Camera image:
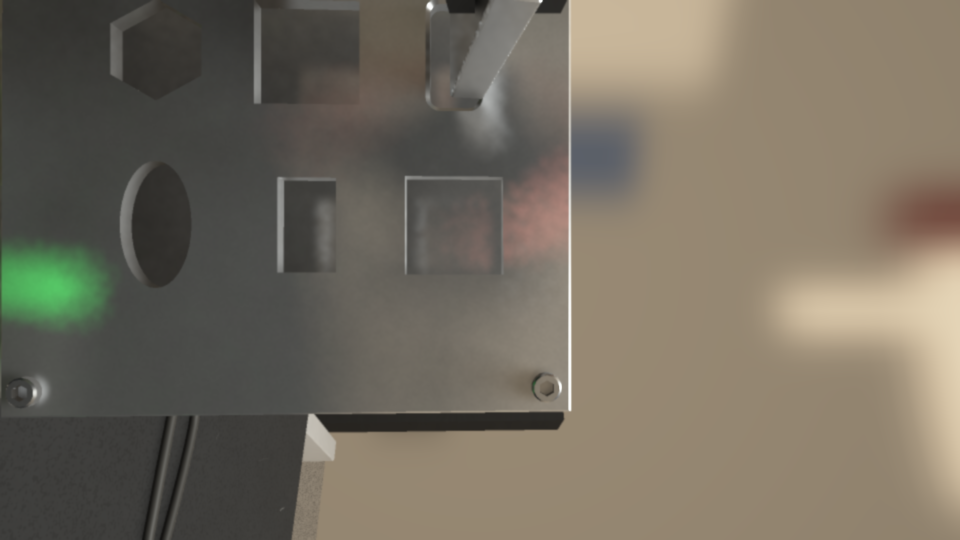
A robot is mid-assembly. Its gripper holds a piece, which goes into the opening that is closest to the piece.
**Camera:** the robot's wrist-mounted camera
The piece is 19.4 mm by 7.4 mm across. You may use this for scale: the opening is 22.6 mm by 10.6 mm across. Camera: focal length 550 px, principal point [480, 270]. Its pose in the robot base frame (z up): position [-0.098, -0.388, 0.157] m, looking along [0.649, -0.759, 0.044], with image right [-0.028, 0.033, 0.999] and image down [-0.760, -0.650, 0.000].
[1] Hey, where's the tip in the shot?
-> [466, 53]
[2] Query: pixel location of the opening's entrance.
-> [454, 54]
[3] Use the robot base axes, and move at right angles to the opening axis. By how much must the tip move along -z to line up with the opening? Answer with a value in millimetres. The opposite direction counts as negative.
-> 2.7
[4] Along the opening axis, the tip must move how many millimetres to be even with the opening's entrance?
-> 0.7 mm
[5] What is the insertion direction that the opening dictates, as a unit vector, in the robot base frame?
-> [0.65, -0.76, 0.00]
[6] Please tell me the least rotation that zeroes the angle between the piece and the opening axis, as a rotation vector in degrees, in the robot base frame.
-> [-6, -5, 1]
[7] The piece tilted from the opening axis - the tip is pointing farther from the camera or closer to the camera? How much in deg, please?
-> 0.8° closer
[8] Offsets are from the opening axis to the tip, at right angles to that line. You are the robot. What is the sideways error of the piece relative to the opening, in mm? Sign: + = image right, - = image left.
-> +2.7 mm
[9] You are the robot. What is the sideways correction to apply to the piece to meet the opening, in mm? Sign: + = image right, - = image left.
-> -2.7 mm
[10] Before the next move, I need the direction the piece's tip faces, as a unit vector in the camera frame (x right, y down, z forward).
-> [-0.19, 0.01, 0.98]
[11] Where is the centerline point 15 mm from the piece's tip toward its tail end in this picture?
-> [479, 21]
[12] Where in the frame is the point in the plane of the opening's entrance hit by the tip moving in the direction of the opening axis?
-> [466, 55]
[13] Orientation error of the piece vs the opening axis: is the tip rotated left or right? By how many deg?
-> 8.3° left
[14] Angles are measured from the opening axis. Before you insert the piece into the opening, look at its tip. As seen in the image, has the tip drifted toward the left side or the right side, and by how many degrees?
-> The left side, 8.3 degrees
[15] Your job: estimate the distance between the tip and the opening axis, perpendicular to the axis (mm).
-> 2.7
